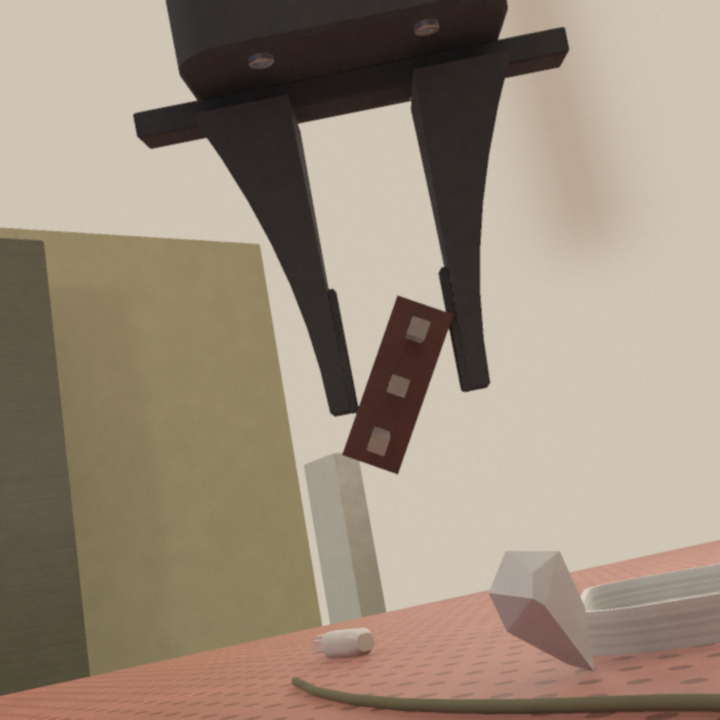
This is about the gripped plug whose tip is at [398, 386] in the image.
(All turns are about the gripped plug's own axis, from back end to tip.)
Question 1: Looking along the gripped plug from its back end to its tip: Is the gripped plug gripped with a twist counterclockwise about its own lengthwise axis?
yes
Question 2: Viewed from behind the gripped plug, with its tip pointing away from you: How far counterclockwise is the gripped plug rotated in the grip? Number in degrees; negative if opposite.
30
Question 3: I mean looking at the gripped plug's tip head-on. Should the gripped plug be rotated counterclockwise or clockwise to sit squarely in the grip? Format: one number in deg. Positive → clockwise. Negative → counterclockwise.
-30
